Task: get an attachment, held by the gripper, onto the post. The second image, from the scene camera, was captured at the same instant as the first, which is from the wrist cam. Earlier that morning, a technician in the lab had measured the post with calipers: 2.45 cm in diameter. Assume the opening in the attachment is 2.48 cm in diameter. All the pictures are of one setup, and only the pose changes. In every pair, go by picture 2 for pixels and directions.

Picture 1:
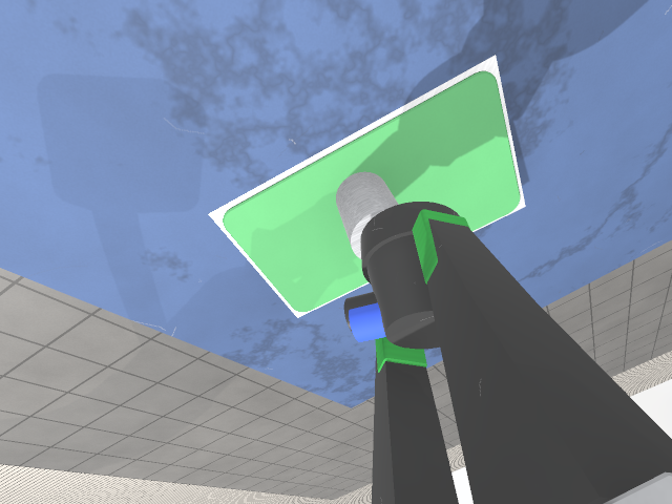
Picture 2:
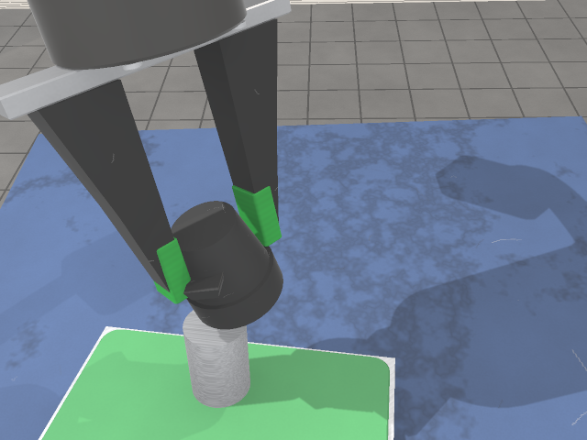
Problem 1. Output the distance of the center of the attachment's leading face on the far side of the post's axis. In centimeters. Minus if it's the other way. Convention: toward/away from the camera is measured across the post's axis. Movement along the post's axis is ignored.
0.14
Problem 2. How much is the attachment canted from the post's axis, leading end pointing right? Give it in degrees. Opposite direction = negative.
18
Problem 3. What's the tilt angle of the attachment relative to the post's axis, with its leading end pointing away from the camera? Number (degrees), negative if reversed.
5
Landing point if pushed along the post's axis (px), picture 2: [241, 318]

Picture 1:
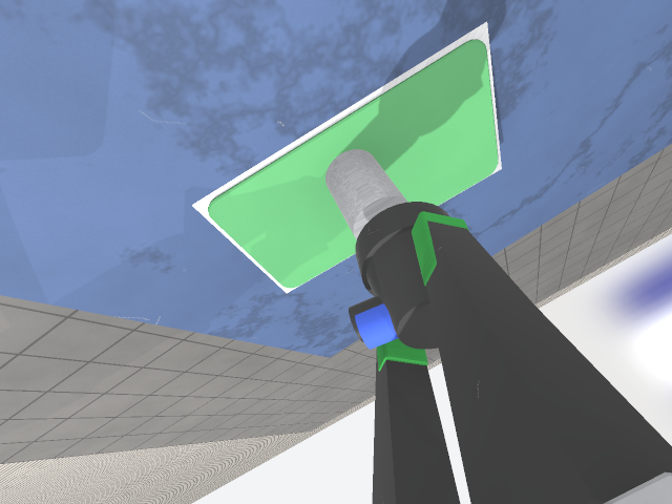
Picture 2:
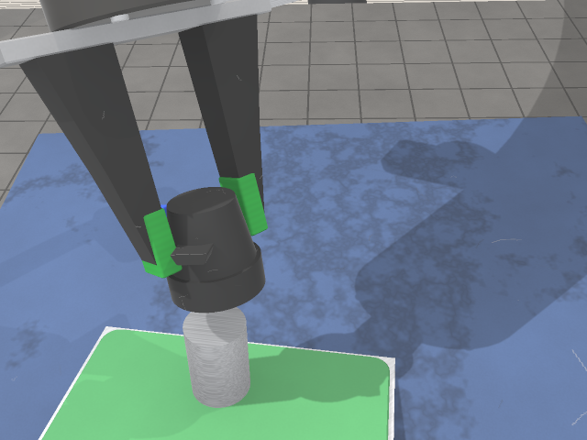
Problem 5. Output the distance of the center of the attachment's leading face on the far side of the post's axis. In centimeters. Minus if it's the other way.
0.20
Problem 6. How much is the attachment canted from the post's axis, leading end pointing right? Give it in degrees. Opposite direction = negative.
5
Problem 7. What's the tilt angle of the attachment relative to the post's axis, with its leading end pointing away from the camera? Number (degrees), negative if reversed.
-11
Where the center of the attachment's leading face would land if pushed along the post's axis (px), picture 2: [222, 319]

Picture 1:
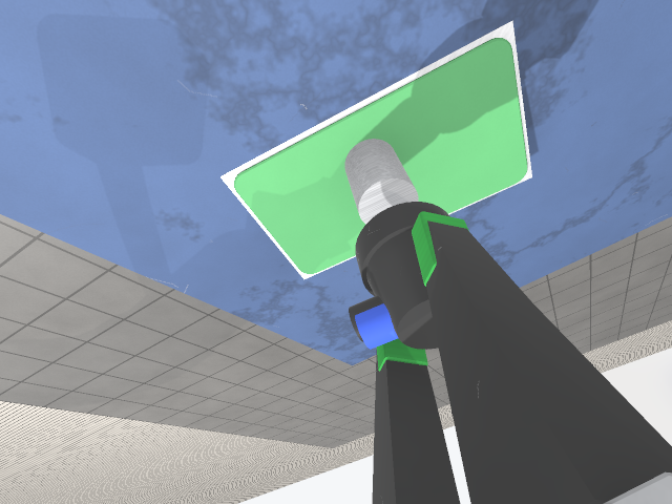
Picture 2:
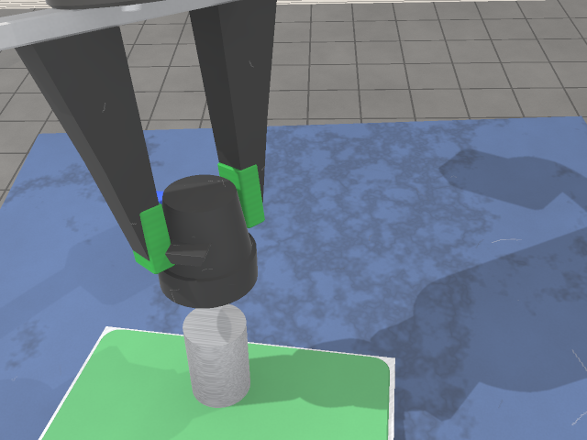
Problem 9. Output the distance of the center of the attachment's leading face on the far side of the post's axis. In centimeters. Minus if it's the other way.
0.00
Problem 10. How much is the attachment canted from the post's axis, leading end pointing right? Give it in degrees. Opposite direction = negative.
0
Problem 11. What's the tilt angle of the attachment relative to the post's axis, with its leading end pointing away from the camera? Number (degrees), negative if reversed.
0
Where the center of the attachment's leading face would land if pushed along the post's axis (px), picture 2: [214, 323]

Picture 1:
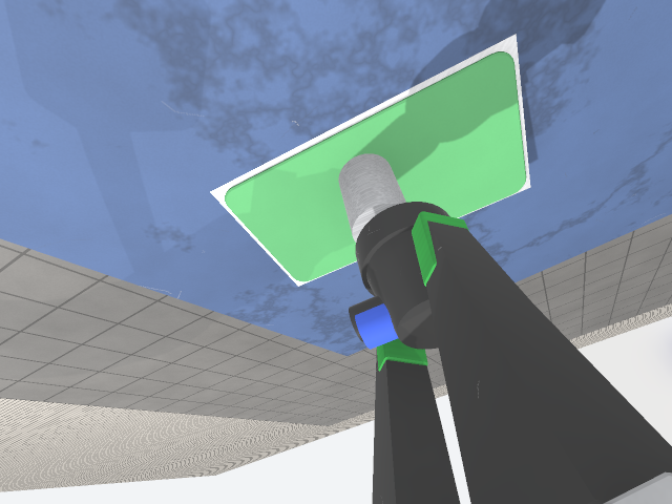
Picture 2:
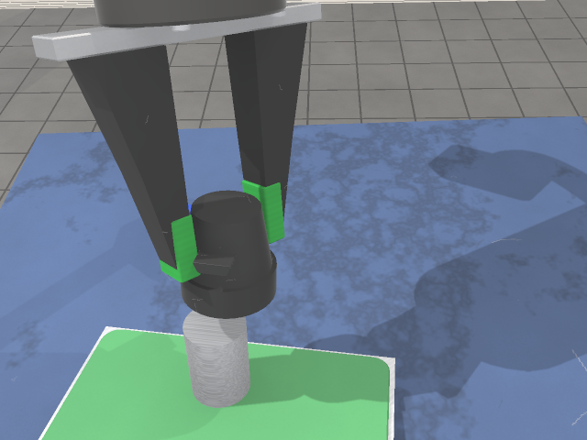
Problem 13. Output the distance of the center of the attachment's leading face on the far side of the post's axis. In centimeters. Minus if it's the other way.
0.17
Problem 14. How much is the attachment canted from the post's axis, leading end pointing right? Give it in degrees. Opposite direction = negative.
-3
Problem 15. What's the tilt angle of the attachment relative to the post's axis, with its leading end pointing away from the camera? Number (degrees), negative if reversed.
-3
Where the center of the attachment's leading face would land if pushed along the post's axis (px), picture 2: [231, 318]

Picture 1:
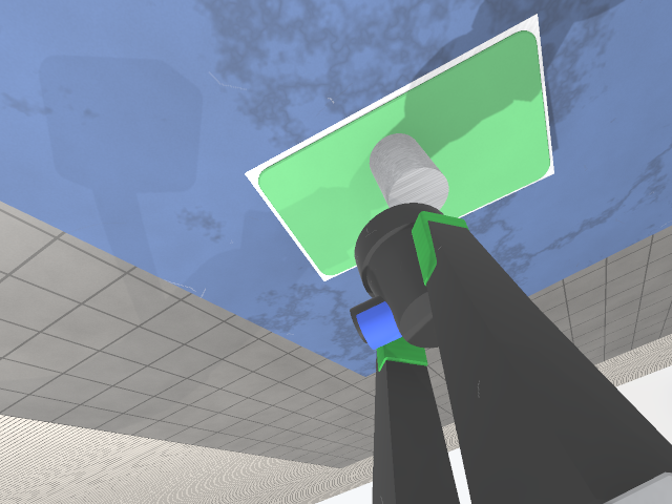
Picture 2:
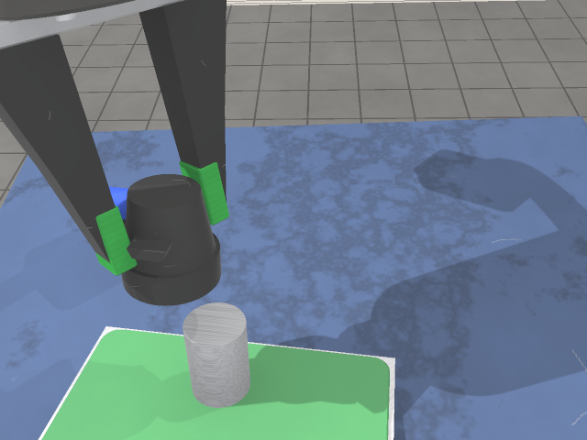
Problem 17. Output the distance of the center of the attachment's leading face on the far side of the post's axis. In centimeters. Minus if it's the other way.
0.48
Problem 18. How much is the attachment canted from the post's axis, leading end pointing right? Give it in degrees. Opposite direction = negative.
-3
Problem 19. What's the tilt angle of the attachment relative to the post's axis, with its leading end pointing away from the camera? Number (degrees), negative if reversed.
-2
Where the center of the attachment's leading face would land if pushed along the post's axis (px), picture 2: [179, 320]

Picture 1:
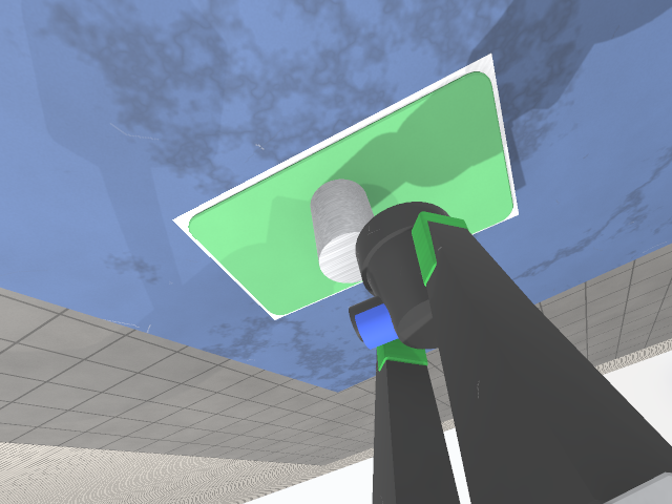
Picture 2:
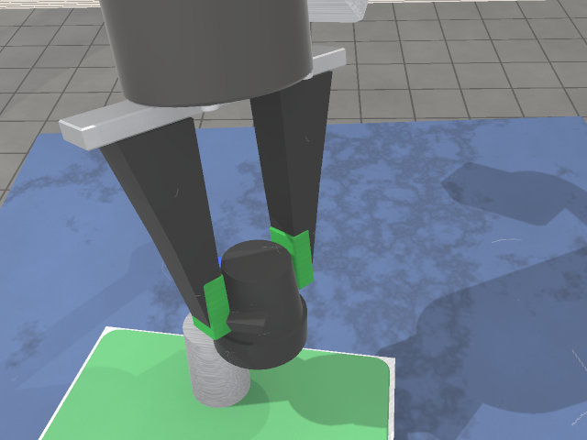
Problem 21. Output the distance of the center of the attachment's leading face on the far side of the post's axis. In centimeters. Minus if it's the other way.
-0.85
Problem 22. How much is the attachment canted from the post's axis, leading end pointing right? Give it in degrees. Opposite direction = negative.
0
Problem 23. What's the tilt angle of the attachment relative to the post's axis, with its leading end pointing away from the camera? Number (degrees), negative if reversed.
0
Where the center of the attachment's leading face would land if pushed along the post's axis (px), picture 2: [260, 334]
